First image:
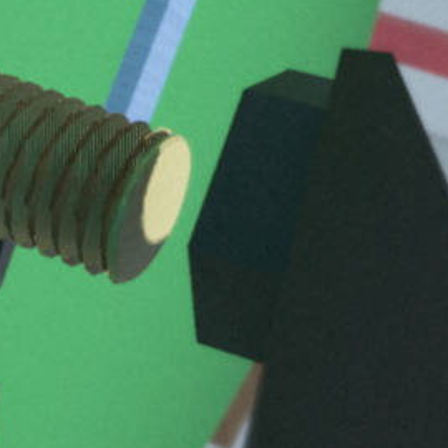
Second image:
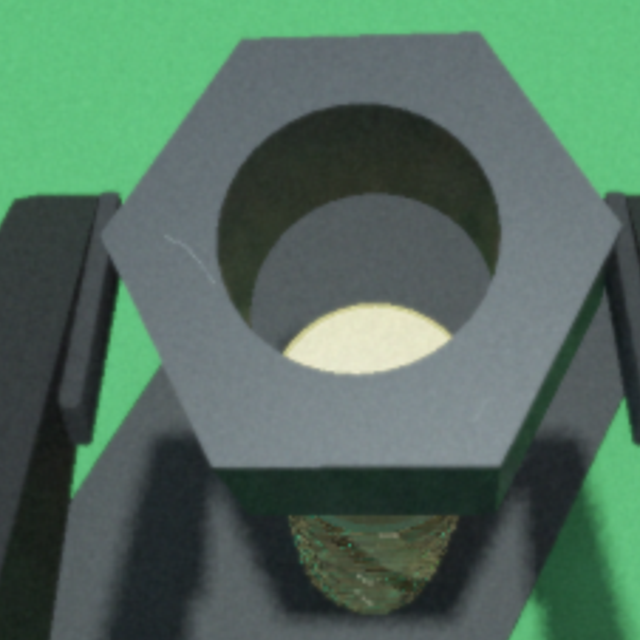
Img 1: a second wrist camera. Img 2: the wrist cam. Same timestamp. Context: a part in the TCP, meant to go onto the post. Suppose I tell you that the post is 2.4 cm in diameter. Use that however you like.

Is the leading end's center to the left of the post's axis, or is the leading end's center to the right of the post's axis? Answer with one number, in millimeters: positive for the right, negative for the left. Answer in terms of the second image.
-0.3
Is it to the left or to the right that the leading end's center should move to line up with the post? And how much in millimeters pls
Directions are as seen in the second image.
Right, 0.3 mm
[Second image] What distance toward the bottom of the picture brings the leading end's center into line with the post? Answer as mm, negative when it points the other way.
7.6
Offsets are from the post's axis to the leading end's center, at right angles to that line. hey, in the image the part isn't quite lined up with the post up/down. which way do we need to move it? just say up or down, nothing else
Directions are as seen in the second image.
down
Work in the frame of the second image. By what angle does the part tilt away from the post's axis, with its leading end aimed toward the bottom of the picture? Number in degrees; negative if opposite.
2
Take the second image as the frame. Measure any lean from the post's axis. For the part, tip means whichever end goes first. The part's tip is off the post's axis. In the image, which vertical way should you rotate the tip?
Up
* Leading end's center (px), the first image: (244, 196)
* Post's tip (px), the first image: (156, 209)
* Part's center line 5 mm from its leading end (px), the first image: (274, 204)
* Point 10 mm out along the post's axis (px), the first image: (217, 232)
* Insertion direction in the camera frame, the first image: [-0.94, -0.30, 0.16]
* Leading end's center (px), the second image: (372, 308)
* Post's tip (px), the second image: (375, 412)
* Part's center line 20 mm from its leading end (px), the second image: (358, 231)
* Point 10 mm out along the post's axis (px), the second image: (376, 388)
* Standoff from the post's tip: 10.9 mm
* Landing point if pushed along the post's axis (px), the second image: (372, 338)
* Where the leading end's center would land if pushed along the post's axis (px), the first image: (180, 173)
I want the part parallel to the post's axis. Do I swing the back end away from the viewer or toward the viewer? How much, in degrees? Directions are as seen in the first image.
Away, 2 deg
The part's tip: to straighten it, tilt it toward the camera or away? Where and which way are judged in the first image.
Toward, by 2°.
